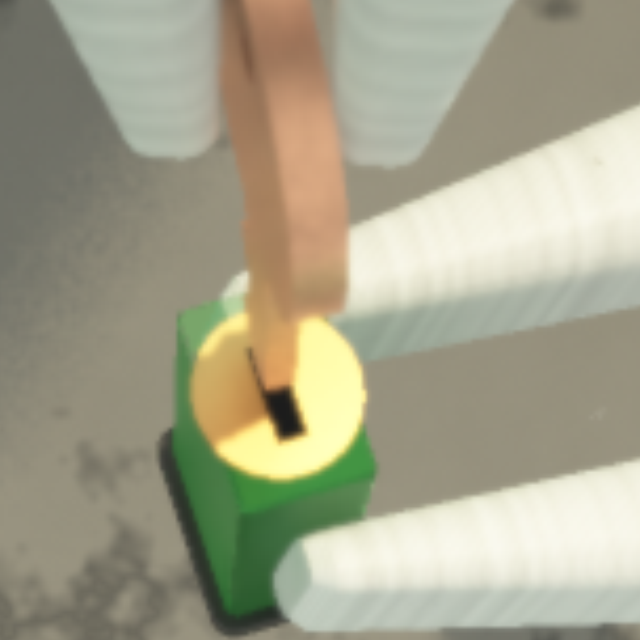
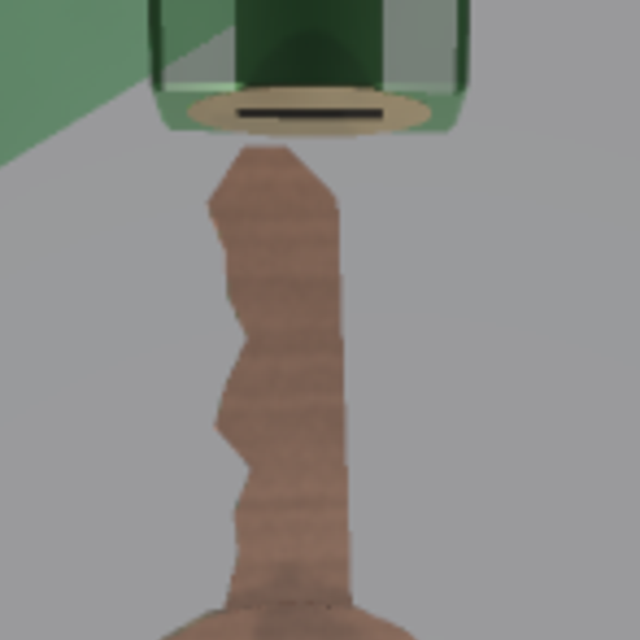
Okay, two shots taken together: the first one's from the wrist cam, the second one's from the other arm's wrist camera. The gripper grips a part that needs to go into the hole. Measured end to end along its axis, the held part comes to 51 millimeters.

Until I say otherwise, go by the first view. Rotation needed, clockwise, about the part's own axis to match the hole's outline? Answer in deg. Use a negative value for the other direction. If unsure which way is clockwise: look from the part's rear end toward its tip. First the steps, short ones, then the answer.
Across its tip, its midline runs from [253, 353] to [283, 346]
Matched to the hole, that would run from [253, 355] to [283, 345]
So it's rolled about 4° clockwise
Answer: -4
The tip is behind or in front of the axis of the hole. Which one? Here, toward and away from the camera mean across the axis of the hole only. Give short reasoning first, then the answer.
The first view: tip at [268, 350], hole at [277, 392]
The second view: tip at [263, 148], hole at [309, 112]
Let g be the gap along the axis, d the offset away from the first view's camera, and s the offset to the right in the first view
s ≈ -1.2 mm
In the first view it looks 3.1 mm out along the axis: 0.4 g + 0.92 d + 0.01 s = 3.1
In the second view it looks 2.0 mm out along the axis: 0.98 g - 0.08 d - 0.17 s = 2.0
Solving: g = 2.0 mm, d = 2.5 mm
Answer: Behind
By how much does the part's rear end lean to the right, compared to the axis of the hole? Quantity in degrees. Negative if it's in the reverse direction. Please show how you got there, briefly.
Tip at [268, 350]
30 mm back along its center line: [272, 174]
If it were straight, that would be at [294, 152]
The difference has a component of 19.1 px to the left
At about 14.89 px/mm, that's 19.1 / 14.89 = 1.3 mm
Its rear end leans asin(1.3 / 30) = 2° that way, so its tip points to the right
Answer: -2
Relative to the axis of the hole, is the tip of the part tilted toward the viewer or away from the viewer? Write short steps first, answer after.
If it were straight, the part would be seen about 25° from end-on
It's seen about 22° from end-on
Its rear end leans 25 - 22 = 3° toward the viewer, so its tip points away from the viewer
Answer: Away
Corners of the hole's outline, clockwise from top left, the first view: [245, 348], [277, 338], [310, 436], [277, 445]
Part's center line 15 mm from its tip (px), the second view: [274, 411]
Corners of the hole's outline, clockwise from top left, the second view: [235, 107], [383, 108], [382, 118], [237, 117]
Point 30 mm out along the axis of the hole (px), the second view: [312, 628]
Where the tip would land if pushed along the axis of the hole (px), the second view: [263, 112]
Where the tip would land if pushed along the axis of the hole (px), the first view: [267, 361]
